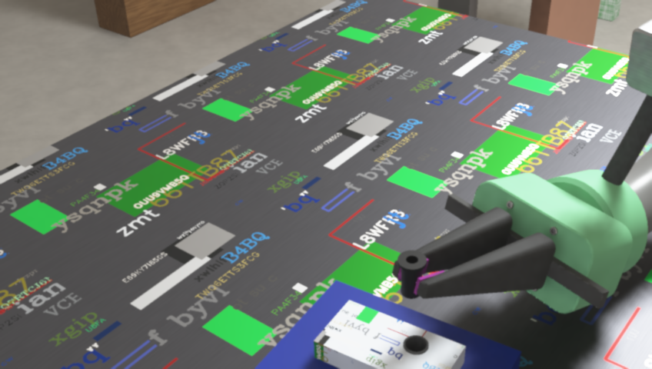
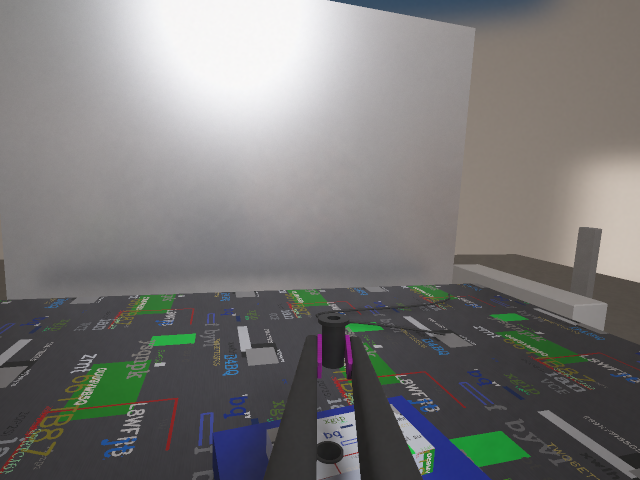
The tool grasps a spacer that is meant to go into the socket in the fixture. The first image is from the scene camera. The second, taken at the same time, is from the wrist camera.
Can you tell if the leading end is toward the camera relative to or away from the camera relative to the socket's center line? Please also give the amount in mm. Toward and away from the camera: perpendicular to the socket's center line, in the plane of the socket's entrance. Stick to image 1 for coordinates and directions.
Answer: Toward, 3.6 mm
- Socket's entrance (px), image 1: [416, 344]
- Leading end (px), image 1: [411, 291]
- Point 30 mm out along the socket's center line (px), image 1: [417, 305]
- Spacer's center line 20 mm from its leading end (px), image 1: [411, 264]
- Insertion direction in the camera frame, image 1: [0.03, 0.83, 0.56]
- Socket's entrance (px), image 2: [328, 451]
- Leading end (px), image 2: [332, 363]
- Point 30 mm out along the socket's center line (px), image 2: [331, 394]
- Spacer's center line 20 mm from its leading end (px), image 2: [333, 324]
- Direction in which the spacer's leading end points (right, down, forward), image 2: [-0.02, 0.99, 0.10]
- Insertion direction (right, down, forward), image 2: [-0.04, 0.99, 0.14]
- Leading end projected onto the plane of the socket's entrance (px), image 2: [328, 443]
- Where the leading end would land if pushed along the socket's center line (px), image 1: [408, 348]
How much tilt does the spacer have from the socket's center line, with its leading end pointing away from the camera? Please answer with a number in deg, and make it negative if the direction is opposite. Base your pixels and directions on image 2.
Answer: -2
